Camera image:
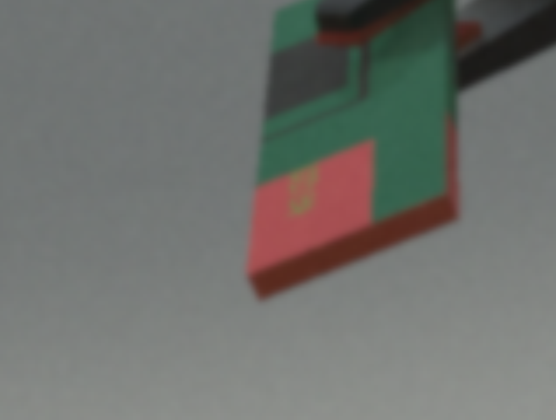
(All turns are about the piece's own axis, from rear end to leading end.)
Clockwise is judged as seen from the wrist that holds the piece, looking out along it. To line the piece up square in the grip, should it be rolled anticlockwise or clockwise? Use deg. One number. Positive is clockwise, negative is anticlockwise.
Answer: -12.6

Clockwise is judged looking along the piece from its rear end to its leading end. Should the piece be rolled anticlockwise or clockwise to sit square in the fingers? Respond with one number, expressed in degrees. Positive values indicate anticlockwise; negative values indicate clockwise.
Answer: 12.6

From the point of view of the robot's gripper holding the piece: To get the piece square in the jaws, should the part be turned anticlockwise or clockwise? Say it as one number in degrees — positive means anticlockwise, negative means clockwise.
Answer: 12.6
